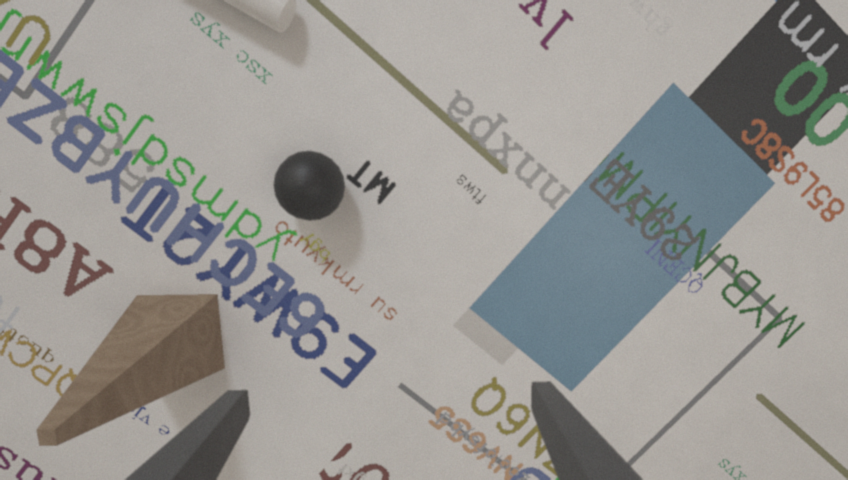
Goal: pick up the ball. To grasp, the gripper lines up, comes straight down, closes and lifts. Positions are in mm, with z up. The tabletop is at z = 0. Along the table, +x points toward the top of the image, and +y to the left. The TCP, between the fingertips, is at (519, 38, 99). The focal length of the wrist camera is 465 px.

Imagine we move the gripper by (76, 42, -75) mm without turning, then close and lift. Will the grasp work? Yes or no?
No

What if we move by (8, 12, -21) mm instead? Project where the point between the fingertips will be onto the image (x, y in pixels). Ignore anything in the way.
(359, 345)
